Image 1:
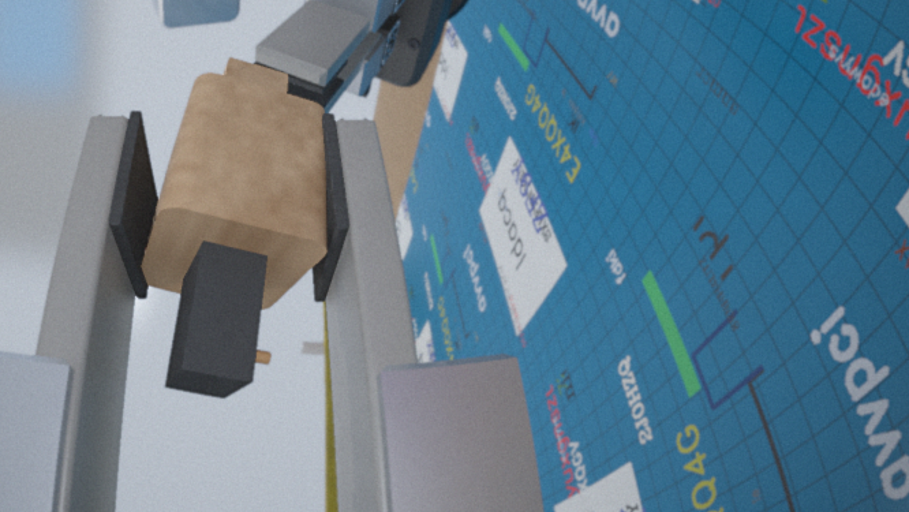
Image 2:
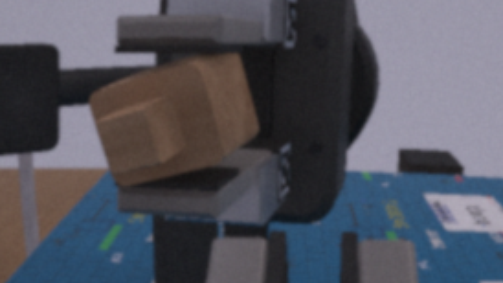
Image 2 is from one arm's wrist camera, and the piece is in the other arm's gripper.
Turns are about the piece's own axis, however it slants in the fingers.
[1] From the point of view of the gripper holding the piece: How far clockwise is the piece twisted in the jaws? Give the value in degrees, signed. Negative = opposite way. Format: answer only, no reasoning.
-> 16
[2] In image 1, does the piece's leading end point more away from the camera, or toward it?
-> away
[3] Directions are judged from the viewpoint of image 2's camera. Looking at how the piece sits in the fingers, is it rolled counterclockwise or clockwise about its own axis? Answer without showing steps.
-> counterclockwise
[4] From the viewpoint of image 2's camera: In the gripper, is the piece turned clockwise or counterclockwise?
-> counterclockwise
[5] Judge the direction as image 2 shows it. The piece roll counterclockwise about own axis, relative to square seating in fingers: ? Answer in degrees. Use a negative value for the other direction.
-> 16
